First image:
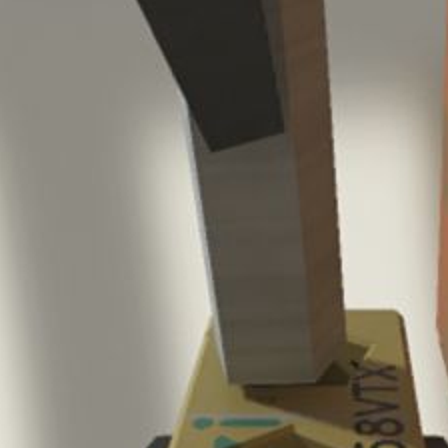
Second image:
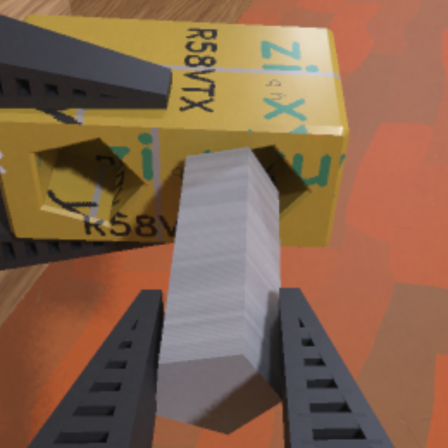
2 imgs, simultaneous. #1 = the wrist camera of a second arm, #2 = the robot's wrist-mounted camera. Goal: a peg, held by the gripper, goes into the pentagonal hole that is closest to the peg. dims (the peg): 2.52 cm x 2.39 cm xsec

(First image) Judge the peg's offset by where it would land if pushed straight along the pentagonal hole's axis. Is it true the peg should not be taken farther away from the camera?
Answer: No
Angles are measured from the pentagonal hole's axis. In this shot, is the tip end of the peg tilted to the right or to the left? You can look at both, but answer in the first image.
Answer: It's tilted to the right.
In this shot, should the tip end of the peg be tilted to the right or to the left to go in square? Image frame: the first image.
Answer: It should be tilted to the left.
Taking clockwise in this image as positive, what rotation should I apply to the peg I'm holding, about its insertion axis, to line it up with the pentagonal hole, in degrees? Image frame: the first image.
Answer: -4°
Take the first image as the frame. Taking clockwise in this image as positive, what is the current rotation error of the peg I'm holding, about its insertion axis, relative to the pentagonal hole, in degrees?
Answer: +4°
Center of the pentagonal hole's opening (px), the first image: x=299, y=353
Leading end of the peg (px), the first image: x=278, y=355
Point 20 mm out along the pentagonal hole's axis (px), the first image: x=297, y=256
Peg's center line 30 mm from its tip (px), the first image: x=261, y=199
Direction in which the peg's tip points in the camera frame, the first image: [0.06, 0.86, 0.50]
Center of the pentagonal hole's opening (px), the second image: x=251, y=190
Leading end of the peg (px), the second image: x=226, y=186
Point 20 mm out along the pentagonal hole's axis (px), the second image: x=251, y=245
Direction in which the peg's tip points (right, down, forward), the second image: [0.01, -0.67, 0.75]
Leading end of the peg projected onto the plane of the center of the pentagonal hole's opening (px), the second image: x=226, y=178
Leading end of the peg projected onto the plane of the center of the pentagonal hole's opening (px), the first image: x=279, y=368
